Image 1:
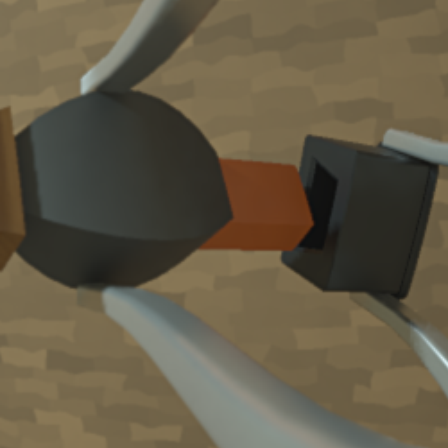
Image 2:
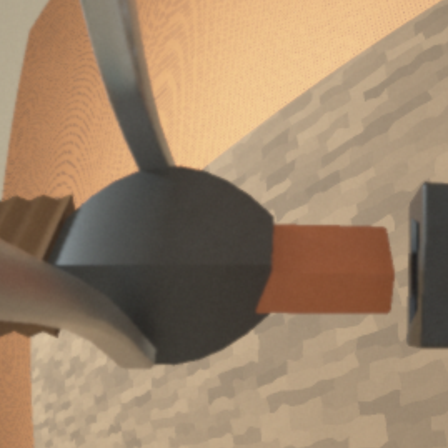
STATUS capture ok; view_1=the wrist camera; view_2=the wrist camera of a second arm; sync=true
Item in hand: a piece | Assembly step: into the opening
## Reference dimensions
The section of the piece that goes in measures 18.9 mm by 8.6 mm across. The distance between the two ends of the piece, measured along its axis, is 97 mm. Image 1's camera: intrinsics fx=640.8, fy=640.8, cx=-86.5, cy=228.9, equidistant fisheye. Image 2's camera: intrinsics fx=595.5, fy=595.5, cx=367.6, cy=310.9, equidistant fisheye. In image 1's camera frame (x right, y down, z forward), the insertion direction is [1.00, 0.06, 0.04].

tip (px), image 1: (294, 203)
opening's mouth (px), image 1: (316, 210)
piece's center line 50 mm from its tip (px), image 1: (91, 193)
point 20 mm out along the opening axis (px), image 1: (243, 203)
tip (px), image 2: (388, 265)
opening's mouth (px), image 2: (414, 268)
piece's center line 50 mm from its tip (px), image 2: (140, 263)
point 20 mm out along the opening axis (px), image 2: (313, 265)
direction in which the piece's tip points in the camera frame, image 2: [0.99, 0.01, 0.14]
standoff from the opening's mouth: 5 mm
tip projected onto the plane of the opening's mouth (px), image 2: (413, 266)
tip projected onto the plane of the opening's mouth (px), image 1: (312, 205)
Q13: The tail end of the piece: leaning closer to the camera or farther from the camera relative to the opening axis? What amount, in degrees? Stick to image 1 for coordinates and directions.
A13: closer, 4°
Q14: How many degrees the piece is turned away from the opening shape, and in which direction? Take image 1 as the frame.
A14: 42° counterclockwise
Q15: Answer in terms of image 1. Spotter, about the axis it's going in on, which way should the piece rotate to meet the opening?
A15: Clockwise
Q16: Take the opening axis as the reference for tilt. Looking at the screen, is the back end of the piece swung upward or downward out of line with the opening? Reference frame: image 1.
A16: downward
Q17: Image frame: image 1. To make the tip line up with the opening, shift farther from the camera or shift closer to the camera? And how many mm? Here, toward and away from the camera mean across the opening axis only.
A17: closer, 2 mm
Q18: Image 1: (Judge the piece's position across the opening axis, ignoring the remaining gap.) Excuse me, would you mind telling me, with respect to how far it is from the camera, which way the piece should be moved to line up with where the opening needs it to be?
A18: Nearer the camera
